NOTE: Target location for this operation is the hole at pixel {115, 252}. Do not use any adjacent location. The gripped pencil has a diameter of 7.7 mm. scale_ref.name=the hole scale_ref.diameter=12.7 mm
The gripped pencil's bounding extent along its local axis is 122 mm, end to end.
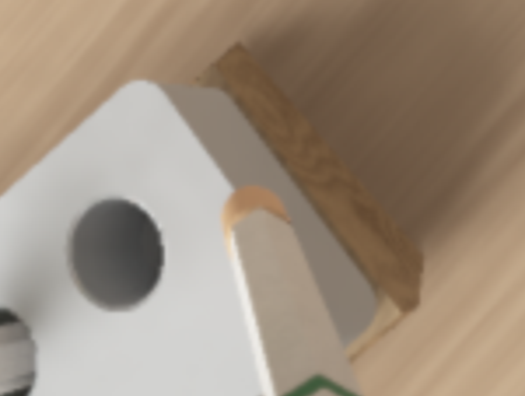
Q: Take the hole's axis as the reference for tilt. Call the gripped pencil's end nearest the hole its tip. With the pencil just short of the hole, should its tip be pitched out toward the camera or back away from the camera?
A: Out toward the camera
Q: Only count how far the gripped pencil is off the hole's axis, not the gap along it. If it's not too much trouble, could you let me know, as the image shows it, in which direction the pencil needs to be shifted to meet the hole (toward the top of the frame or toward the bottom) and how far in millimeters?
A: Toward the bottom of the frame, 1.8 mm
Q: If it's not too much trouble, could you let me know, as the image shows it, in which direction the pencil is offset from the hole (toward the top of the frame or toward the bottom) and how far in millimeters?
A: Toward the top of the frame, 1.8 mm
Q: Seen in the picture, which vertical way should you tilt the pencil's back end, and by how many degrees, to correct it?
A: Up, 13°
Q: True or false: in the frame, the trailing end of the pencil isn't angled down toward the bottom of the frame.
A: False
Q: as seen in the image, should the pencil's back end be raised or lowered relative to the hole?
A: it should be raised.
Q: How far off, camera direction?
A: 19.5 mm too close to the camera.
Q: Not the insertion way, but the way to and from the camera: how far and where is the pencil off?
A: 19.5 mm too close to the camera
